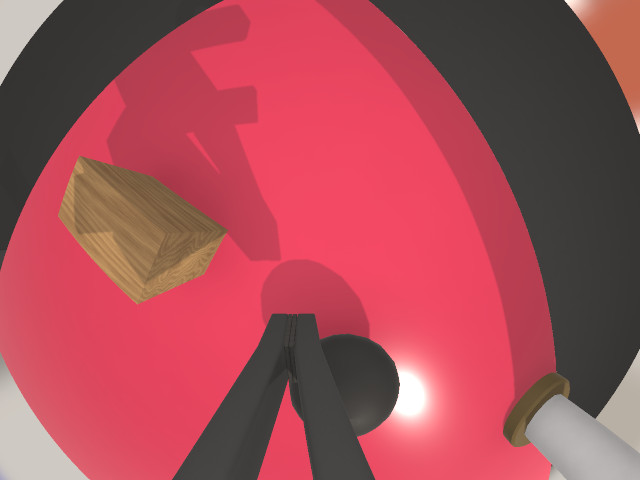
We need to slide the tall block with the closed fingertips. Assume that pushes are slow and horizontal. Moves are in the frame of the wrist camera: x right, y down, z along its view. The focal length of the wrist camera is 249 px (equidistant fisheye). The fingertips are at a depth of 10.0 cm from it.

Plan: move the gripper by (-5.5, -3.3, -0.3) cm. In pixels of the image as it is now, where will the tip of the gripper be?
(172, 254)

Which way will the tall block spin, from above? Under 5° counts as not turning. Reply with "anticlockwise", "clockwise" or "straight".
straight

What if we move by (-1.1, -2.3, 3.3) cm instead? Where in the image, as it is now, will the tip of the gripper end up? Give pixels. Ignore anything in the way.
(280, 270)

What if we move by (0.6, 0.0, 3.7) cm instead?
(311, 309)

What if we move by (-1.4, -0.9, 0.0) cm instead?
(262, 311)

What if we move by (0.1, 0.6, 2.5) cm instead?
(300, 325)
